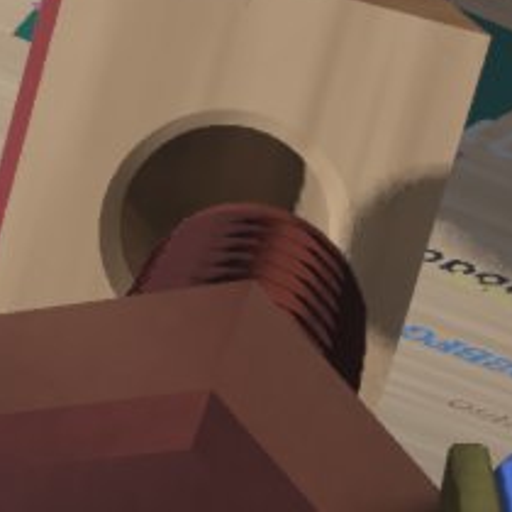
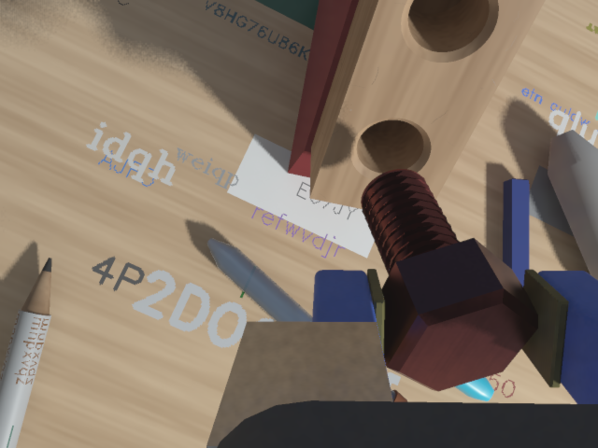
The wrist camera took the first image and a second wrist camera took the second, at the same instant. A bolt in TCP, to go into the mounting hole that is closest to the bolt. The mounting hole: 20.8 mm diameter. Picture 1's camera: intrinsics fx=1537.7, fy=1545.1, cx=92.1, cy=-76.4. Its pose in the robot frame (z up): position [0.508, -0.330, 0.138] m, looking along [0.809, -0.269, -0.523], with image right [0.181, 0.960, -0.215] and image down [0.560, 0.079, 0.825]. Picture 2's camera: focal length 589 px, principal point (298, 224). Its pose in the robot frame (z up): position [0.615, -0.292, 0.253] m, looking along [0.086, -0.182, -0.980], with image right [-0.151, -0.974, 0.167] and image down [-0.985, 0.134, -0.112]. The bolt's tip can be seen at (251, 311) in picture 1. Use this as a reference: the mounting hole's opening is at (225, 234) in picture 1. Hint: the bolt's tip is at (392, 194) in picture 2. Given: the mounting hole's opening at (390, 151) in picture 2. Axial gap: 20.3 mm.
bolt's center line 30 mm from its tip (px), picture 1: (187, 484)
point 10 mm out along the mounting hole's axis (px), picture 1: (232, 269)
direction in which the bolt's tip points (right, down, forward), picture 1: [0.24, -0.14, 0.96]
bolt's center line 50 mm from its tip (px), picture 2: (460, 334)
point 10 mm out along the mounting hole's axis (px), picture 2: (393, 171)
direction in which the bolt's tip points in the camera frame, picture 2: [-0.19, -0.66, 0.72]
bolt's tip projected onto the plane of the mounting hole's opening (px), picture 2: (387, 151)
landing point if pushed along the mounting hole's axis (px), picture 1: (235, 234)

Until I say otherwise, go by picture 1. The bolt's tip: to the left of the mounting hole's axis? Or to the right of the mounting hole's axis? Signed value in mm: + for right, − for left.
0.9

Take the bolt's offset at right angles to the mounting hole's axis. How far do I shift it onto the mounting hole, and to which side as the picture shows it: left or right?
0.9 mm to the left

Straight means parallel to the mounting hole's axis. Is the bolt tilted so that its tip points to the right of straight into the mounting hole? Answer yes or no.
yes
